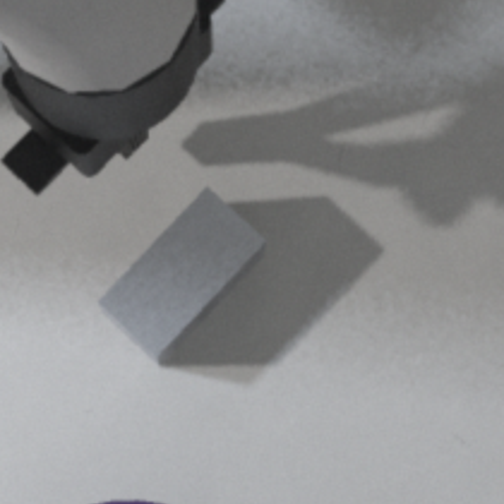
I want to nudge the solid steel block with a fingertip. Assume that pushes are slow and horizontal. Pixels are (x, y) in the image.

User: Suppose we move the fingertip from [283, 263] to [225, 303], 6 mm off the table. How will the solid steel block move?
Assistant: It slides along with almost no turn.
